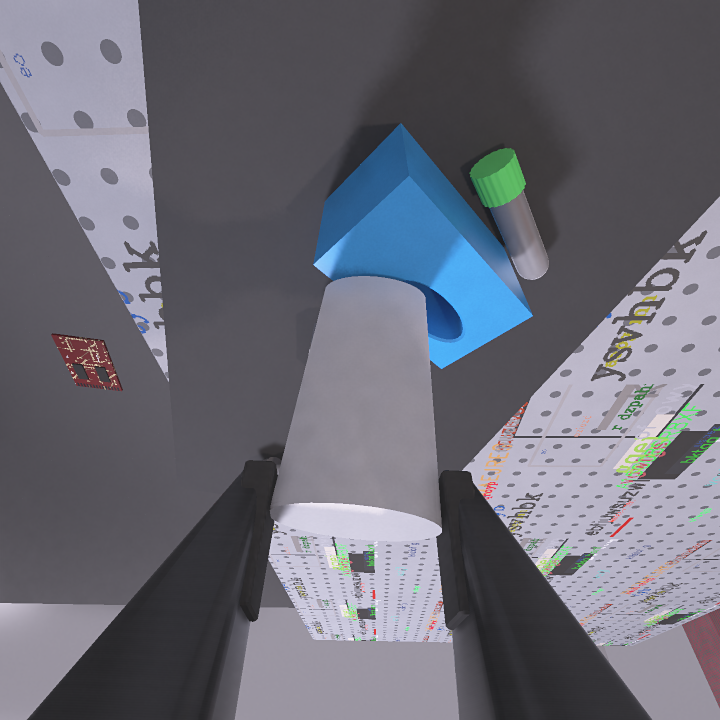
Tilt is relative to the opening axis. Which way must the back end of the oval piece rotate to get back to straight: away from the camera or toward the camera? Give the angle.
Away from the camera, 3.5°
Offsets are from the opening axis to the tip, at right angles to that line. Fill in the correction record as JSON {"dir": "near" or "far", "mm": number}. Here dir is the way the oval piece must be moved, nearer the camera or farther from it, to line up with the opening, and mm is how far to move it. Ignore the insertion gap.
{"dir": "far", "mm": 13.7}
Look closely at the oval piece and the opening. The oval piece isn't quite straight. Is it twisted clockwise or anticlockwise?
anticlockwise
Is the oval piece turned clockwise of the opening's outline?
No.
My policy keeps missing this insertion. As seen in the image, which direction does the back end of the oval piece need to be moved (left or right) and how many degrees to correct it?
Right, 2.7 degrees
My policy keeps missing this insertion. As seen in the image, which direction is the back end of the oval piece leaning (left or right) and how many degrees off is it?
Left, 2.7 degrees
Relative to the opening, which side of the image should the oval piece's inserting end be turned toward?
Left
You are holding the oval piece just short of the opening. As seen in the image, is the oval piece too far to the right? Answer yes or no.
No
